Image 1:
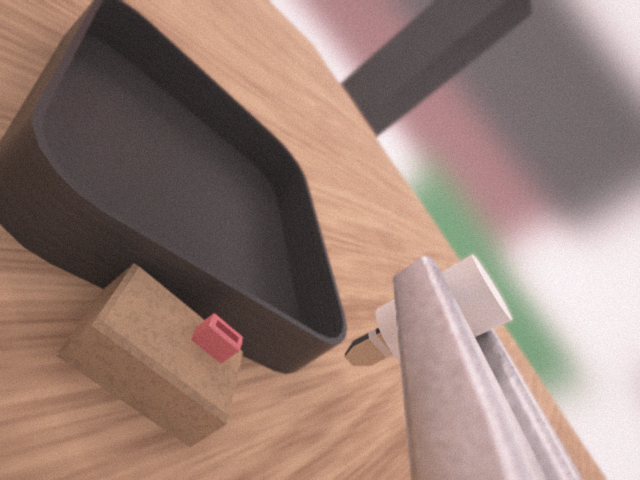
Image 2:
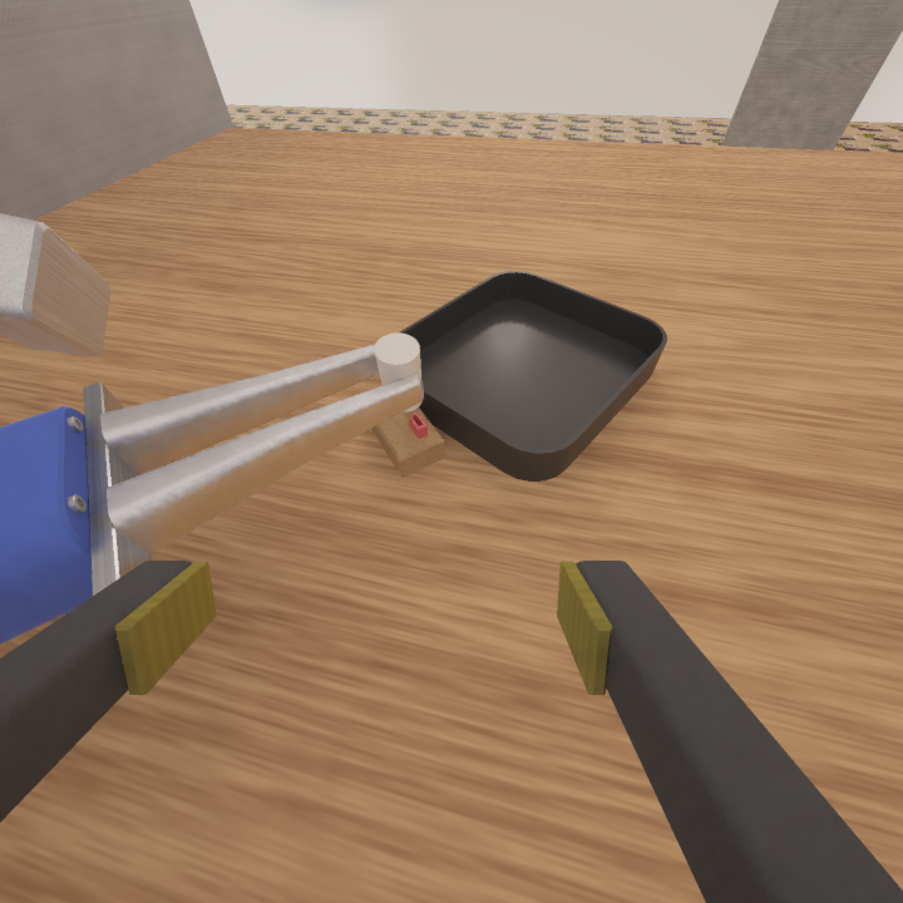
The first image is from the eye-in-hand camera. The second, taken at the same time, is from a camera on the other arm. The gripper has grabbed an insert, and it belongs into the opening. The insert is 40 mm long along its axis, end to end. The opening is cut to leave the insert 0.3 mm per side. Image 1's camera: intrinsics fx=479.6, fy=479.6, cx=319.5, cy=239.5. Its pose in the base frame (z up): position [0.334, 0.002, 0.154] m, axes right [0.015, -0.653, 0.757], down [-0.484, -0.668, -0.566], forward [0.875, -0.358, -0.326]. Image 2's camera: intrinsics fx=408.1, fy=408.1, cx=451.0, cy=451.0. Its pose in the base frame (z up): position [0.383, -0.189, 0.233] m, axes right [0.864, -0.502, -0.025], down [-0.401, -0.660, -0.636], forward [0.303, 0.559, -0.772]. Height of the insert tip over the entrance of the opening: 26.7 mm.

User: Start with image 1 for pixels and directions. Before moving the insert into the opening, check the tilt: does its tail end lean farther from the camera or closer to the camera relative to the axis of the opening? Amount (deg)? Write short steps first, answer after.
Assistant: Tip at (348, 360)
30 mm back along its center line: (453, 306)
If it were straight, that would be at (447, 298)
The difference has a component of 0.5 px farther from the camera
At about 0.92 px/mm, that's 0.5 / 0.92 = 0.5 mm
Its tail end leans asin(0.5 / 30) = 1° that way, so its tip points closer to the camera
=> Farther, 1 degree

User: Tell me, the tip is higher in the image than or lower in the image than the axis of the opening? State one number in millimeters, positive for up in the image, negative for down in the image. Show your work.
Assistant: Tip at (348, 360), opening at (227, 331)
Gap along the axis ≈ 26.7 mm
Pushed straight in, it lands at (273, 407)
Its miss has a component of 88.3 px down in the image
Scale that way ≈ 3.63 px/mm
Offset = 88.3 / 3.63 = 24.3 mm
=> -24.3

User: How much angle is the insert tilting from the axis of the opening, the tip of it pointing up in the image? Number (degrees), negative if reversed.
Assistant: 4
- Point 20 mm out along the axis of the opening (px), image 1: (279, 294)
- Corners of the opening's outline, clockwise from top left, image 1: (217, 319), (239, 337), (237, 343), (215, 325)
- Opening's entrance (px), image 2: (417, 420)
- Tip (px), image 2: (407, 418)
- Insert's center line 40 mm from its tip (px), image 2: (396, 348)
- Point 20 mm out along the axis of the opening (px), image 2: (413, 392)
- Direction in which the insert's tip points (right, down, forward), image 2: [0.01, 0.57, 0.82]
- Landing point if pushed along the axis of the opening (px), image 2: (413, 456)

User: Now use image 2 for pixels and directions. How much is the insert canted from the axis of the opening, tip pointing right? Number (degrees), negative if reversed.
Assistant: 0

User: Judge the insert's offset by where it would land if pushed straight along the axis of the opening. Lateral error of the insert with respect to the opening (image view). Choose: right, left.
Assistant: Left

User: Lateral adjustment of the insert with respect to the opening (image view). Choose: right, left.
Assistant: Right
